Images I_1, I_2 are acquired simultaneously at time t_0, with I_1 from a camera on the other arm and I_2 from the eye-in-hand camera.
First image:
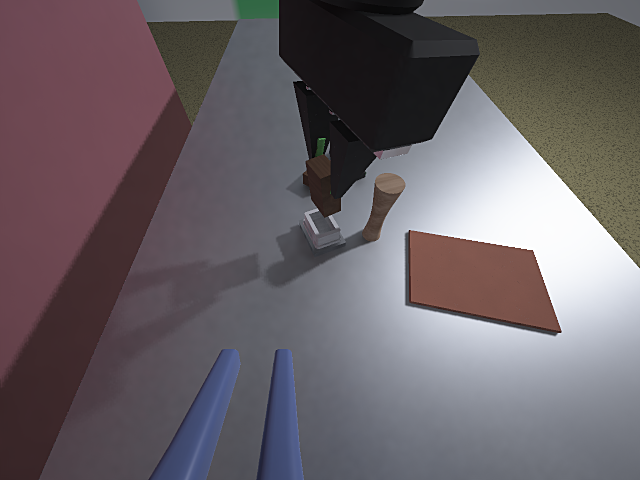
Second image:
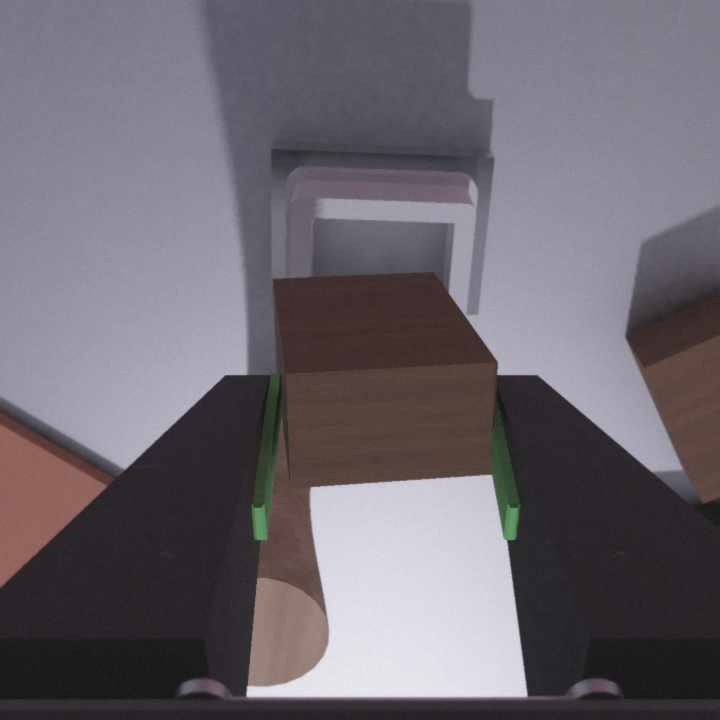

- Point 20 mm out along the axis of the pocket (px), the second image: (383,297)

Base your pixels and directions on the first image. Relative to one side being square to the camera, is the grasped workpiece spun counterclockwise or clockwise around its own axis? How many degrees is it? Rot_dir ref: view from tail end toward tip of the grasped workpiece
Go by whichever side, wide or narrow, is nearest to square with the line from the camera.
23° counterclockwise
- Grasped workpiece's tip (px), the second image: (354,321)

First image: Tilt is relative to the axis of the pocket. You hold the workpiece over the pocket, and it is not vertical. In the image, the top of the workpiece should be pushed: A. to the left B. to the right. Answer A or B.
B
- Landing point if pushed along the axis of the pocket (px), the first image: (324,225)
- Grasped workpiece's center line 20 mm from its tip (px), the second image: (369,361)
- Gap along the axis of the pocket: 33 mm

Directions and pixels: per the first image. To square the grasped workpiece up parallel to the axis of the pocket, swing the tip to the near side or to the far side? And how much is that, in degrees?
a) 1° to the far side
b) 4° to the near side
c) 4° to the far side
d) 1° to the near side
c

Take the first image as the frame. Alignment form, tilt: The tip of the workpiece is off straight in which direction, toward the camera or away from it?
The tip is off straight by 4° toward the camera.
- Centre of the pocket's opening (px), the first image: (322,221)
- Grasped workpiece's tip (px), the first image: (325,205)
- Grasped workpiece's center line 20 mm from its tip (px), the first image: (324,189)
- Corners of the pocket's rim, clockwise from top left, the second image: (311,217), (455,223), (447,305), (309,300)
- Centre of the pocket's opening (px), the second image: (381,262)
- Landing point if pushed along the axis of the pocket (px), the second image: (354,260)

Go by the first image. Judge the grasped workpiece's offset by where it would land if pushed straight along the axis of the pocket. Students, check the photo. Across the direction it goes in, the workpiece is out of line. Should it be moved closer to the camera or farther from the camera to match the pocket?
Farther

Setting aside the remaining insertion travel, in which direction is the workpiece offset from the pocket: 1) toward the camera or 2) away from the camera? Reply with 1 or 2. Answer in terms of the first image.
1

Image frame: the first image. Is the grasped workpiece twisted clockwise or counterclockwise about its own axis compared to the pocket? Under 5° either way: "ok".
ok

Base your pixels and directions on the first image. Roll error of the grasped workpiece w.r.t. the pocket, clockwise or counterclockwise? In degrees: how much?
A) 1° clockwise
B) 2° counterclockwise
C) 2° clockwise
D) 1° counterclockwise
B
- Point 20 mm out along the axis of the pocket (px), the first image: (322,209)
